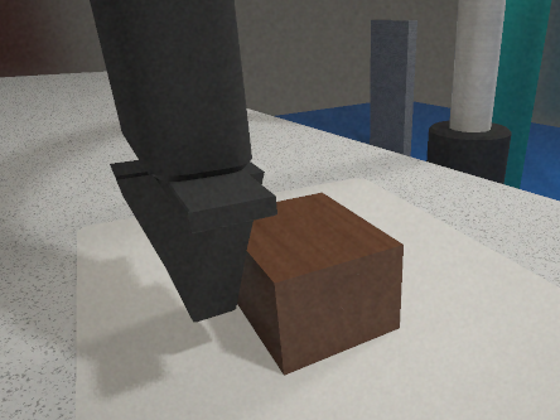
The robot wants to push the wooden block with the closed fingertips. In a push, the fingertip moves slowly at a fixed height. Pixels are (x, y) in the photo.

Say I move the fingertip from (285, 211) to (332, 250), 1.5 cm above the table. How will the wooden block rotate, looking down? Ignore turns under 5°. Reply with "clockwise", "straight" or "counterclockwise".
clockwise

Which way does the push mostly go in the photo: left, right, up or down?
right
